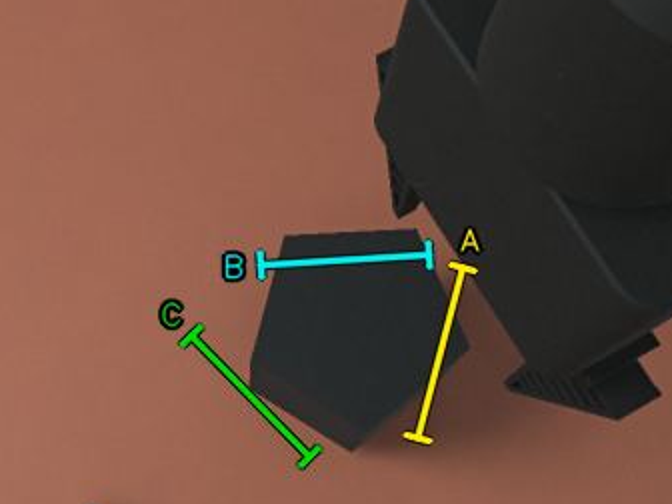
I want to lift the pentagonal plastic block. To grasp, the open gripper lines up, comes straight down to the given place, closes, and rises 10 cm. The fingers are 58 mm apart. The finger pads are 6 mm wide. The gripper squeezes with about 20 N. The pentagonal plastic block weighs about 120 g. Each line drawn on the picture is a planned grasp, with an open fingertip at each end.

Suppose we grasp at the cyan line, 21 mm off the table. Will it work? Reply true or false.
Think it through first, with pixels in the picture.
Open fingertips: [260, 265] and [428, 254]
Way in: clear.
The fingers overlap it by 19 mm from their tips.
Width at the pads: 46 mm
Once gripped, the pads press on it about 20° from head-on.
Weight: about 120 g
Center of mass: [350, 337], 29 mm horizontally from the middle of where it's gripped
The pads can hold that.
Answer: true
